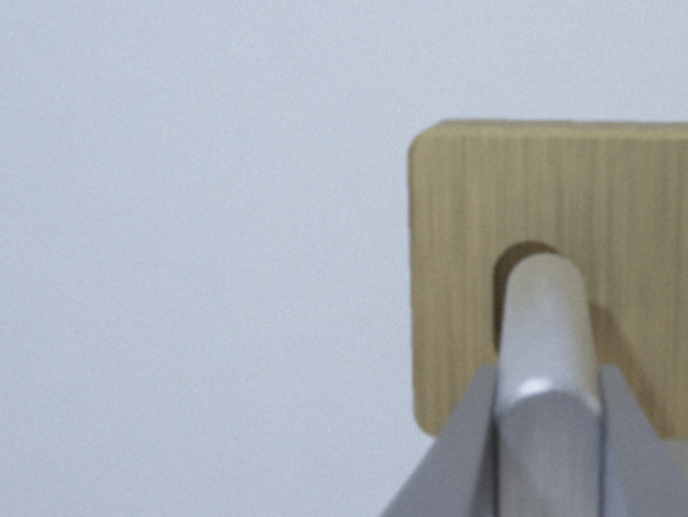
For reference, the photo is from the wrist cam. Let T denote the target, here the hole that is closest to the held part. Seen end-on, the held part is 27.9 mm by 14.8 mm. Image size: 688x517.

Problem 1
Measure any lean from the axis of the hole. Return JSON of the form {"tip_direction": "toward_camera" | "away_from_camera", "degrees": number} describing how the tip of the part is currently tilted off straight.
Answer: {"tip_direction": "toward_camera", "degrees": 4}

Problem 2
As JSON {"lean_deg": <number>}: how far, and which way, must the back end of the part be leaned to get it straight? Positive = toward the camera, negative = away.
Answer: {"lean_deg": 4}

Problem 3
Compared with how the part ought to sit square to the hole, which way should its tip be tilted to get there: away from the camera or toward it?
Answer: Away from the camera

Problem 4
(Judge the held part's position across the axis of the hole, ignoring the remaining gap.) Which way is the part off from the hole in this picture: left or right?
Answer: right

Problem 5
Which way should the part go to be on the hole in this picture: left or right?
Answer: left

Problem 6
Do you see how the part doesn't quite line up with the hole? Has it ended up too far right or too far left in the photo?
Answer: It's ended up too far right.

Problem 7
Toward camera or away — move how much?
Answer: 2.1 mm away from the camera.
